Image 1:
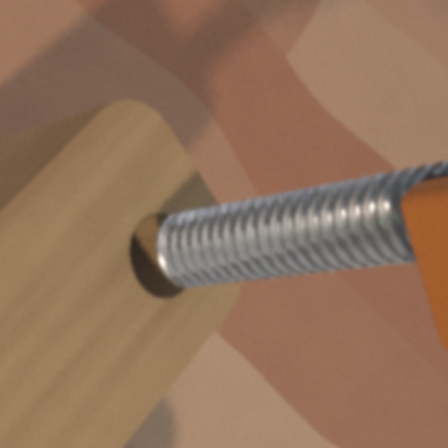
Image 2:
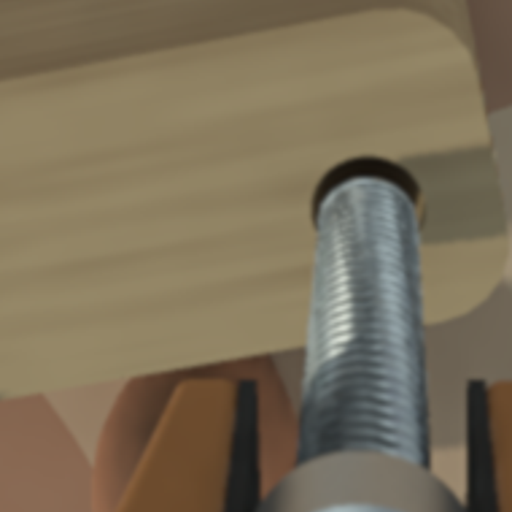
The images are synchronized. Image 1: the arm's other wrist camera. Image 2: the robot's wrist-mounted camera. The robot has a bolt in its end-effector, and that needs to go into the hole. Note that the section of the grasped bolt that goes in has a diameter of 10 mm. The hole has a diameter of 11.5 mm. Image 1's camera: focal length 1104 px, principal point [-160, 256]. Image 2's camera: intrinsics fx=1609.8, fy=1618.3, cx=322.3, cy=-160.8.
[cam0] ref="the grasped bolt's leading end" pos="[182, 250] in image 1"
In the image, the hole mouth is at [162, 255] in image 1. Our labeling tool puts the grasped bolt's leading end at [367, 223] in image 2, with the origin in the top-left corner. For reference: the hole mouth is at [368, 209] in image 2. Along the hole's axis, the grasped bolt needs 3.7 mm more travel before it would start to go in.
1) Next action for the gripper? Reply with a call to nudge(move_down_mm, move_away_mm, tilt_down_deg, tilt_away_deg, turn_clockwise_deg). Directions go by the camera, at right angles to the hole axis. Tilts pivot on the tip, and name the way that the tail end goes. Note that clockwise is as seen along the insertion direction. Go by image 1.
nudge(0.3, 0.1, 0, 0, 0)
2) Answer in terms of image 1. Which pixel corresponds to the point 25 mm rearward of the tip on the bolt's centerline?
[353, 224]
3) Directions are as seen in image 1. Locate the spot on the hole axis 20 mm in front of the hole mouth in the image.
[288, 237]
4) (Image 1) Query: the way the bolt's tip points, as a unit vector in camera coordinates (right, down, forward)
[-0.48, 0.11, 0.87]
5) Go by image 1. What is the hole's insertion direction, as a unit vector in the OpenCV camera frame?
[-0.48, 0.11, 0.87]
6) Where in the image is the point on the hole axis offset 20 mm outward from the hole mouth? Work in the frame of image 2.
[367, 308]
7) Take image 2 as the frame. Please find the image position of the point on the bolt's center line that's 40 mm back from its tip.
[363, 460]
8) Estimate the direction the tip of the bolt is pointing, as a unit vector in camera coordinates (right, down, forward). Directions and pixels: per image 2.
[0.04, -0.20, 0.98]
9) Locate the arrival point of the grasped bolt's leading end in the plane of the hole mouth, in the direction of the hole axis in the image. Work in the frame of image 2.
[368, 207]
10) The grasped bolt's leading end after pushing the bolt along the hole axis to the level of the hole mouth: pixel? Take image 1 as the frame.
[161, 253]
